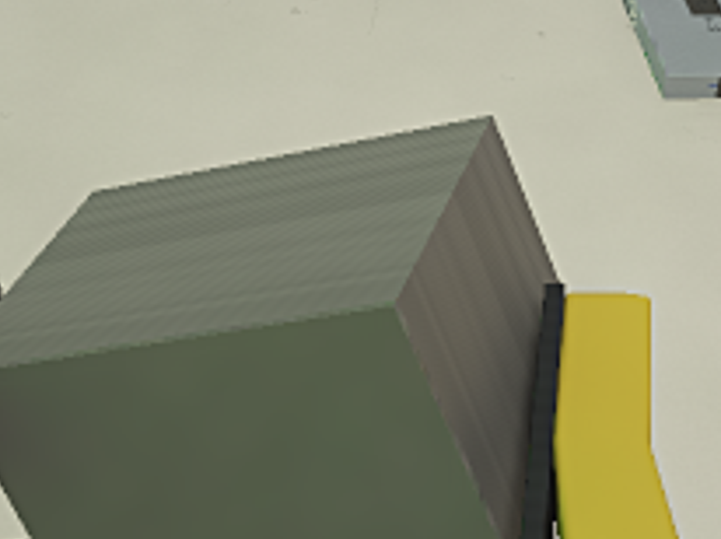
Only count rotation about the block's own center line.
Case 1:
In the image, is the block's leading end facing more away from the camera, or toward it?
Away
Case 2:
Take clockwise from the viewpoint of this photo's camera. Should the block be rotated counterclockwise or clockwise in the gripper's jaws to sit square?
Clockwise
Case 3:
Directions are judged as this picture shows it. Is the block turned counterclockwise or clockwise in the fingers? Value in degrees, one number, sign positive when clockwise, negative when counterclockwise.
-18
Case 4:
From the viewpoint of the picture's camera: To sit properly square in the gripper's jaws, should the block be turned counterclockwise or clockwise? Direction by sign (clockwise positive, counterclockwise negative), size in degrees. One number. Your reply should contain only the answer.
+18
